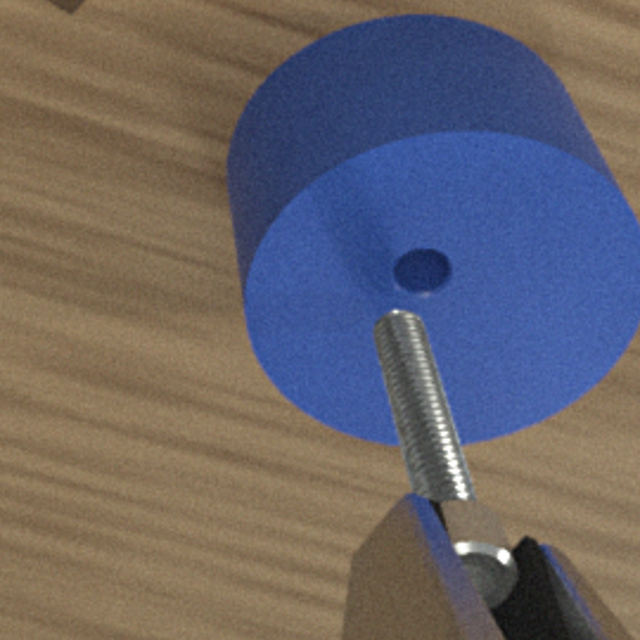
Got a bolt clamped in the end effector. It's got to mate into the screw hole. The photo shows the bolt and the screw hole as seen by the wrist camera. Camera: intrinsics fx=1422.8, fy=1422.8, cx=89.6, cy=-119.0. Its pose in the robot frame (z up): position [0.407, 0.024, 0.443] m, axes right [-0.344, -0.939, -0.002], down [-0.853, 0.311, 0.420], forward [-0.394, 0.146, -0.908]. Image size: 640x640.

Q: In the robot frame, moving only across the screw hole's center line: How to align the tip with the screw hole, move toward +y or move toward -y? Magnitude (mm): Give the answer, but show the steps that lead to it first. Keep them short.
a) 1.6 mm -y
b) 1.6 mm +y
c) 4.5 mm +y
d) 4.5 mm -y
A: Move to the right ≈ 4.3 mm, along [-0.04, -1.00, 0.00]
Move away from the viewer ≈ -4.5 mm, along [-1.00, 0.04, 0.00]
y: 4.3 × -1.0 + -4.5 × 0.04 = -4.5 mm
Answer: d

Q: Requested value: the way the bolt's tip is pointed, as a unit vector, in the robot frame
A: [-0.01, 0.00, -1.00]

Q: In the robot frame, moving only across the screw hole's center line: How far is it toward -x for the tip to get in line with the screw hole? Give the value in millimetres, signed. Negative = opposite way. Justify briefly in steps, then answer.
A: Move to the right ≈ 4.3 mm, along [-0.04, -1.00, 0.00]
Move away from the viewer ≈ -4.5 mm, along [-1.00, 0.04, 0.00]
x: 4.3 × -0.04 + -4.5 × -1.0 = 4.3 mm
Answer: -4.3

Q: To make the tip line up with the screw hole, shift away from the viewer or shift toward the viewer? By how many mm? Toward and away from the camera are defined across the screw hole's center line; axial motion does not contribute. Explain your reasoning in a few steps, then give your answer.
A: Tip at (397, 329), screw hole at (421, 272)
Gap along the axis ≈ 2.9 mm
Pushed straight in, it lands at (393, 311)
Its miss has a component of 30.6 px away from the viewer
Scale that way ≈ 6.85 px/mm
Offset = 30.6 / 6.85 = 4.5 mm
Answer: 4.5 mm toward

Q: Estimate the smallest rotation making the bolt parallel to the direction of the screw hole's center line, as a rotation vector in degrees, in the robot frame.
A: [0, -1, 0]

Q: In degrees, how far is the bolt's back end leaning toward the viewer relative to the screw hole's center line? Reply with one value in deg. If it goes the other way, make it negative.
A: 1
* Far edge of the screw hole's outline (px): (427, 293)
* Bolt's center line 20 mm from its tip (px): (436, 468)
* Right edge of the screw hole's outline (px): (449, 266)
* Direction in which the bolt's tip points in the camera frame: [0.00, -0.41, 0.91]
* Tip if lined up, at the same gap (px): (427, 290)
